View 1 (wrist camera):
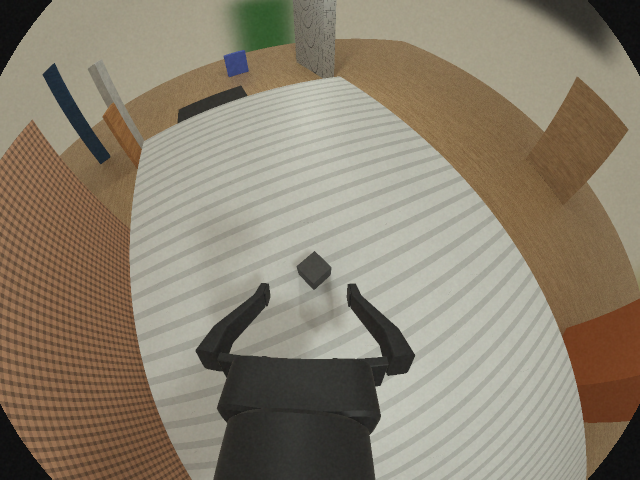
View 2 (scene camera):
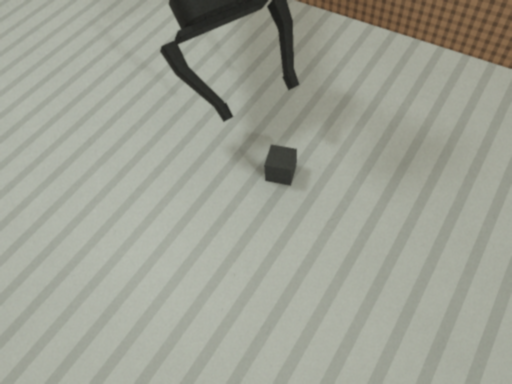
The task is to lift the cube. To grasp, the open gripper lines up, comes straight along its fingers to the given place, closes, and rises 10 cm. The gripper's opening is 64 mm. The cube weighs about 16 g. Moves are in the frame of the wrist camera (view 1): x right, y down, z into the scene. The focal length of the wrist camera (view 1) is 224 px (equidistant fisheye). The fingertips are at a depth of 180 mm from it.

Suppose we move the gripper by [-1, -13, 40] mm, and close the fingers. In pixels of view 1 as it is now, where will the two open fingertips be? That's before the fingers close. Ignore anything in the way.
[277, 268] and [341, 269]

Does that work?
No

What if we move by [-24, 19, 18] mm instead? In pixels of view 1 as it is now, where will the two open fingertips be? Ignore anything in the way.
[250, 304] and [317, 306]

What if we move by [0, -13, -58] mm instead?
[247, 288] and [359, 289]

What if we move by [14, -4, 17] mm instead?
[288, 282] and [359, 281]

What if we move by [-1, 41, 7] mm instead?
[272, 331] and [343, 332]
